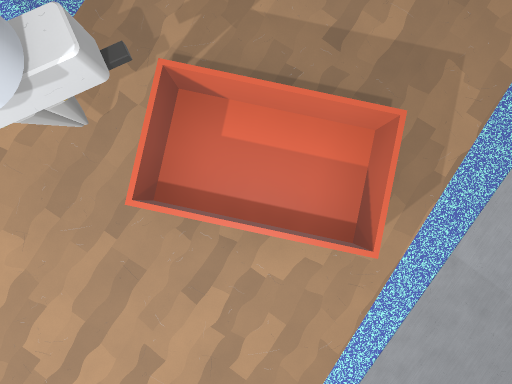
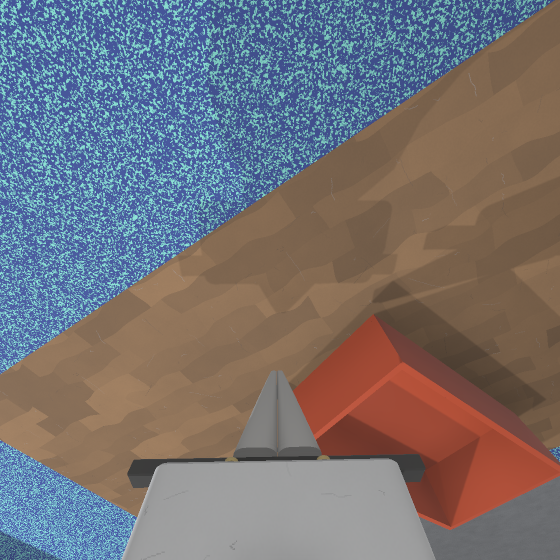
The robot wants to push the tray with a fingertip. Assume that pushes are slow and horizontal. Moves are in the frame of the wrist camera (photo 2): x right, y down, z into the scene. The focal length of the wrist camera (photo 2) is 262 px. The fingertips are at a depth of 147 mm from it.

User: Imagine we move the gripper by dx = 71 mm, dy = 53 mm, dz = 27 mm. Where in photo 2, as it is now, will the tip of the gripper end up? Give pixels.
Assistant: [383, 440]

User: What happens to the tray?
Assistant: It slides along with almost no turn.

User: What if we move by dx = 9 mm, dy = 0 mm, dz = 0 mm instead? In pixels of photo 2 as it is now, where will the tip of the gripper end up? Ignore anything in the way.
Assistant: [292, 376]

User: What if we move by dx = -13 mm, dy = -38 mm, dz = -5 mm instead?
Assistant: [252, 310]

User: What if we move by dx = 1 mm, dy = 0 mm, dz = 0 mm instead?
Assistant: [278, 376]
